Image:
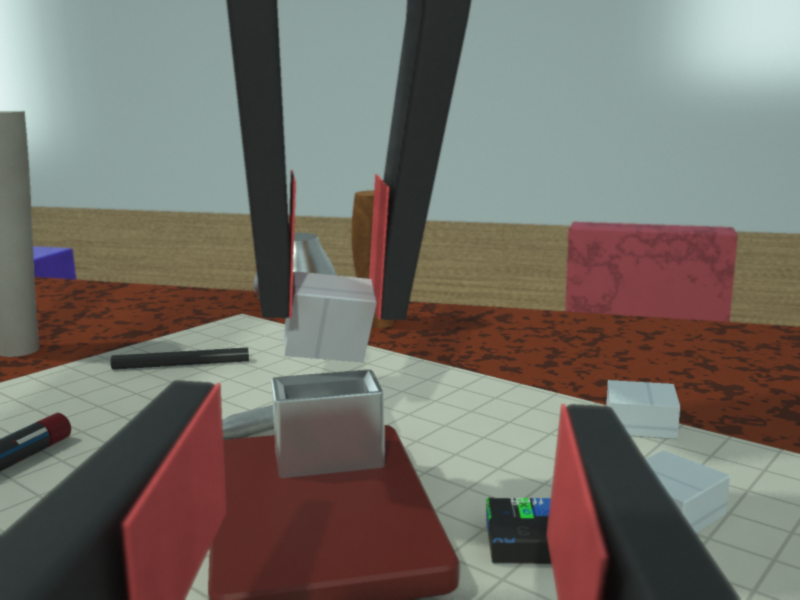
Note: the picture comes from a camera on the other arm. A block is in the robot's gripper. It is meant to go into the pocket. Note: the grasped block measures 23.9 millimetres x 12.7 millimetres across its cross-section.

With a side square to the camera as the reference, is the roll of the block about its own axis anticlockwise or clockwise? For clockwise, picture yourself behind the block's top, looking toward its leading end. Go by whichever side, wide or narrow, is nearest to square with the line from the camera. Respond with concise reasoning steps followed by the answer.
Across its leading end, its midline runs from (284, 344) to (361, 350)
Square to the camera, that would run from (284, 340) to (361, 354)
So it's rolled about 9° anticlockwise
=> anticlockwise
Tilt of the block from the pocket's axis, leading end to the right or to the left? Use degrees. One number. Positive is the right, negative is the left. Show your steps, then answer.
Leading end at (323, 347)
20 mm back along its center line: (333, 293)
If it were straight, that would be at (320, 284)
The difference has a component of 12.2 px to the right
At about 3.38 px/mm, that's 12.2 / 3.38 = 3.6 mm
Its top leans asin(3.6 / 20) = 10° that way, so its leading end points to the left
=> -10
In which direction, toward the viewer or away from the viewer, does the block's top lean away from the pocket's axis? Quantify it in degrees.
18° toward
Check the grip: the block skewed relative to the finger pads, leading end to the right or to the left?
left
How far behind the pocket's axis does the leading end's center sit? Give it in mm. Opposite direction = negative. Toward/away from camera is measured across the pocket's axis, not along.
0.0
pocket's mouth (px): (326, 384)
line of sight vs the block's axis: 54°
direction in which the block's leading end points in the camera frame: [-0.20, 0.83, 0.52]
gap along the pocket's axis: 12.1 mm
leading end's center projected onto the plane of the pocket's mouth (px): (324, 384)
